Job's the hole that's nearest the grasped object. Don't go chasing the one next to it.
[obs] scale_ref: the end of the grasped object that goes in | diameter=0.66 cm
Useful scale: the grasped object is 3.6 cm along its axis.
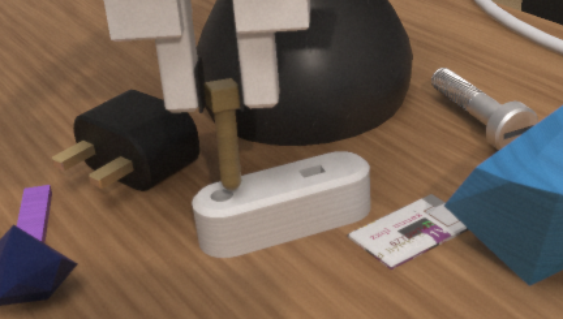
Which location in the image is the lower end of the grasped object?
(232, 189)

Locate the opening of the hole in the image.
(221, 195)

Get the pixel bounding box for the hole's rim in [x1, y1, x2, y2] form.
[210, 189, 233, 201]

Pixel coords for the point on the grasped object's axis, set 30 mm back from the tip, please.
(223, 101)

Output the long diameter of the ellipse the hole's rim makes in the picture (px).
23 px

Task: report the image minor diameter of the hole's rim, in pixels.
12 px

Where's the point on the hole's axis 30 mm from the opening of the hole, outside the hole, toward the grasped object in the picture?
(209, 114)

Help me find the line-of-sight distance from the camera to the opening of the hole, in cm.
27.8 cm

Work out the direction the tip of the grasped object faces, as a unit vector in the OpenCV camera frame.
[0.06, 0.91, 0.42]

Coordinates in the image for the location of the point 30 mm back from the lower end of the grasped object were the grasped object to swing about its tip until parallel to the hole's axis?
(220, 106)

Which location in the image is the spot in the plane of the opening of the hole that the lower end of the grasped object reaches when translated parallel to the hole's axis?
(233, 197)

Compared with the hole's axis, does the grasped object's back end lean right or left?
Right

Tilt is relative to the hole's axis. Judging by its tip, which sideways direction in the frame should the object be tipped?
Right

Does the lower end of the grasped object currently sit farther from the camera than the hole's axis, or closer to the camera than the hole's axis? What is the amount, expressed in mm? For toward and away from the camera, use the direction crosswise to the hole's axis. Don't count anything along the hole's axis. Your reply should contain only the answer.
Closer, 2.3 mm

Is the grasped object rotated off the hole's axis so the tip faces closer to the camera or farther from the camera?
Closer

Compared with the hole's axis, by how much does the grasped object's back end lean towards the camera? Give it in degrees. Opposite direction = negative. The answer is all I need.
-8

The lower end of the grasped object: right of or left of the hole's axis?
Right

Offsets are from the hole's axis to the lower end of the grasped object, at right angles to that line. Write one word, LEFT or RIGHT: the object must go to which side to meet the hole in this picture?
LEFT
